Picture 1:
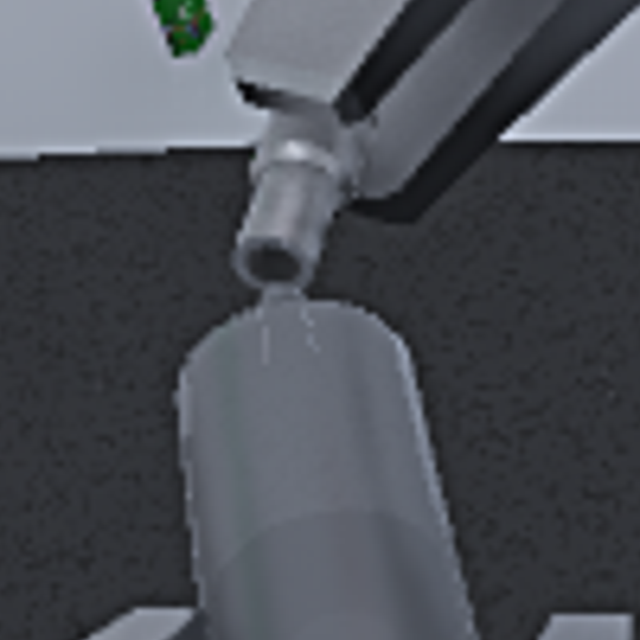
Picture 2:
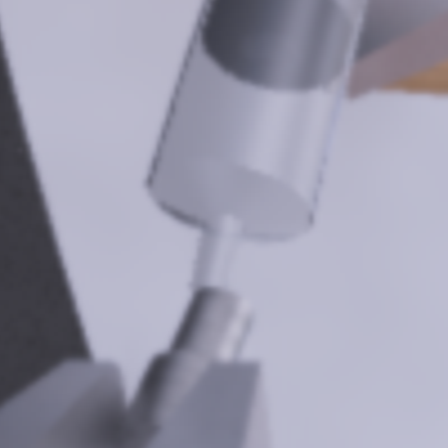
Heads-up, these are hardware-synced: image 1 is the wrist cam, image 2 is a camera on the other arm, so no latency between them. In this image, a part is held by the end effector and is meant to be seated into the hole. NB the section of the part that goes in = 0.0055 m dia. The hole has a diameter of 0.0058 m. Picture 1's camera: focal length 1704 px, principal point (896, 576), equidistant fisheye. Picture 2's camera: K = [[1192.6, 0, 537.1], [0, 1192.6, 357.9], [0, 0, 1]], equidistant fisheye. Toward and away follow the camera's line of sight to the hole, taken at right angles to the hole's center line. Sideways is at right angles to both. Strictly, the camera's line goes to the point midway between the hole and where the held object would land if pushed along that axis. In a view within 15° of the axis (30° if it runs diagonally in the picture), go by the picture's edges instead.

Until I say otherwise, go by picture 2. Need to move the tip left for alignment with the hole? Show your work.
Tip at (206, 292), hole at (221, 310)
Gap along the axis ≈ 2.3 mm
Pushed straight in, it lands at (201, 305)
Its miss has a component of 21.1 px left
Scale that way ≈ 7.93 px/mm
Offset = 21.1 / 7.93 = 2.7 mm
Answer: no

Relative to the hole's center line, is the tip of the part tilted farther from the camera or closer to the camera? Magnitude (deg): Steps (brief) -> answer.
Tip at (206, 292)
30 mm back along its center line: (259, 94)
If it were straight, that would be at (274, 145)
The difference has a component of 49.2 px closer to the camera
At about 5.33 px/mm, that's 49.2 / 5.33 = 9.2 mm
Its back end leans asin(9.2 / 30) = 18° that way, so its tip points farther from the camera
Answer: farther, 18°

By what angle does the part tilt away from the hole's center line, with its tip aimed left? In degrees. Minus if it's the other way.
-9
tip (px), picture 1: (281, 300)
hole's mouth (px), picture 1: (273, 265)
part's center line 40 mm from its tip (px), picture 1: (334, 616)
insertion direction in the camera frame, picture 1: [0.01, -0.82, 0.57]
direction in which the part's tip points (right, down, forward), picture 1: [-0.34, -0.77, 0.55]
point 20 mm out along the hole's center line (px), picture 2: (267, 205)
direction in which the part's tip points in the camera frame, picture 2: [-0.12, 0.93, -0.36]
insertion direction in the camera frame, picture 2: [-0.14, 0.74, -0.66]
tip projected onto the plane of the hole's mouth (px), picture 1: (286, 283)
